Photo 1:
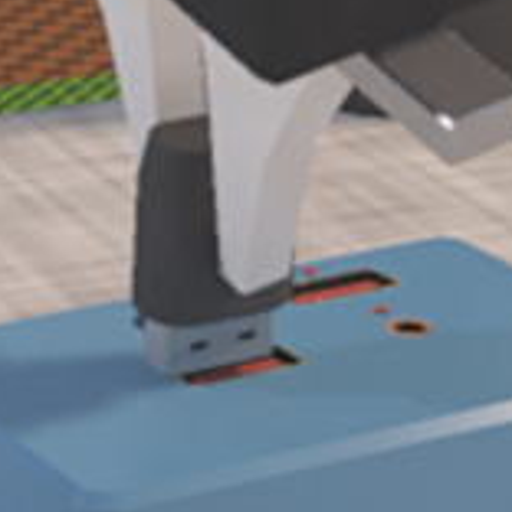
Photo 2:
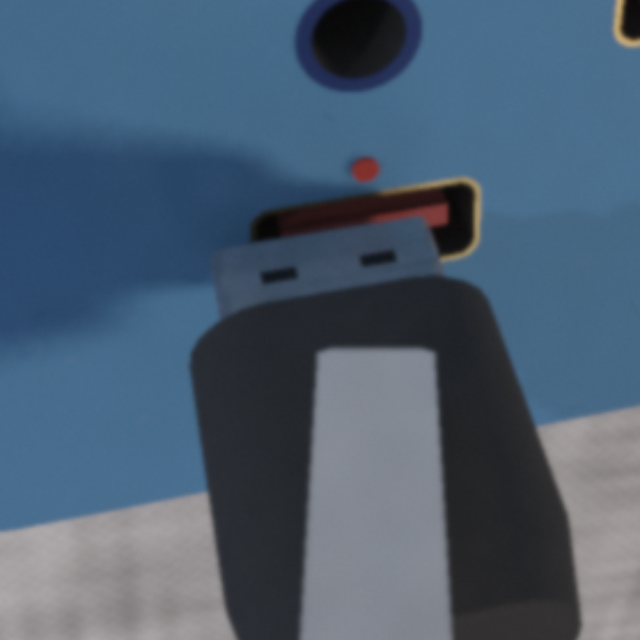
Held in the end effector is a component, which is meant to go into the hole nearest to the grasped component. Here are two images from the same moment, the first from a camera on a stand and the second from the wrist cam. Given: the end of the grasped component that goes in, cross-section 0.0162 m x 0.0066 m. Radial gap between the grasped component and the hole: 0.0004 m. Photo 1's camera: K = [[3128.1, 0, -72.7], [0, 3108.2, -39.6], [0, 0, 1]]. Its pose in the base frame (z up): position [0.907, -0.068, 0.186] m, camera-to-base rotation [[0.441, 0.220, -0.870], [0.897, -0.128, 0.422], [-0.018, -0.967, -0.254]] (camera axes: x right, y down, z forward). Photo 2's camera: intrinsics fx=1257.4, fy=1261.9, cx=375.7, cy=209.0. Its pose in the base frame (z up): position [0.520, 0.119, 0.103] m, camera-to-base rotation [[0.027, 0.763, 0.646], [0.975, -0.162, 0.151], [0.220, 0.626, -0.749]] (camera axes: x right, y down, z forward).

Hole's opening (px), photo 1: [235, 364]
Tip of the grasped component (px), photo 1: [207, 355]
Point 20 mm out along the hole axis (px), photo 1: [236, 219]
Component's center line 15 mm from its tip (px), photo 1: [214, 250]
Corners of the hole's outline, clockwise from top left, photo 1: [163, 367], [275, 343], [305, 362], [193, 386]
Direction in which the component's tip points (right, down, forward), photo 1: [-0.02, 0.94, 0.34]
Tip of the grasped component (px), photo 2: [320, 260]
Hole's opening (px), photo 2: [367, 234]
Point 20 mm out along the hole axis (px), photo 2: [434, 433]
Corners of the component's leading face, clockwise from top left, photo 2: [208, 248], [427, 211], [425, 271], [217, 307]
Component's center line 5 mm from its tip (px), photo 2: [333, 310]
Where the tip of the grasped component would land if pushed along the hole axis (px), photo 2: [315, 242]
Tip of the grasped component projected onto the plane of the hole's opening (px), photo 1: [207, 370]
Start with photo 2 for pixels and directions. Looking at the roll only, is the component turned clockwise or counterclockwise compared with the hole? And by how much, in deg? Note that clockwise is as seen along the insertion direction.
0.0°
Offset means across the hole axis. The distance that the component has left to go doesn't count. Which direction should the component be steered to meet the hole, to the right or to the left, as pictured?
It should be steered to the right.
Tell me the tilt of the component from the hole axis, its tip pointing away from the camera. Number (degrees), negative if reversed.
-5.6
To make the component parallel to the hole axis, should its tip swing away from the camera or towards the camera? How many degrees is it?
5.6° away
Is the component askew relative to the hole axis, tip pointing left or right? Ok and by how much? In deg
1.3° right
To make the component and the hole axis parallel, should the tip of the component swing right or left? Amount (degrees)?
1.3° left
